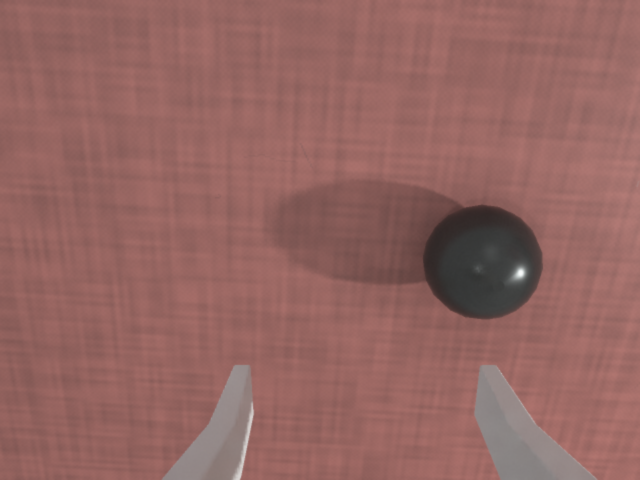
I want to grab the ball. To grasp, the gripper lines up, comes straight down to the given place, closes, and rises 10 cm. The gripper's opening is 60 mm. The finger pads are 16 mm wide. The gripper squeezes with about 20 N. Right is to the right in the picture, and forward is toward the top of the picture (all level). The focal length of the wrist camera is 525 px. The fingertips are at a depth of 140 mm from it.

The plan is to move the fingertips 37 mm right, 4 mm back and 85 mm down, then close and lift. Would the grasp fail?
Yes

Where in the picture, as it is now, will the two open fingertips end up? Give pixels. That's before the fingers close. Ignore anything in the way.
[367, 276] and [510, 276]

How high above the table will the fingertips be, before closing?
28 mm

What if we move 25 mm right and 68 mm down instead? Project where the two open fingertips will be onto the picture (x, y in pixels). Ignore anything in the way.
[340, 283] and [495, 283]
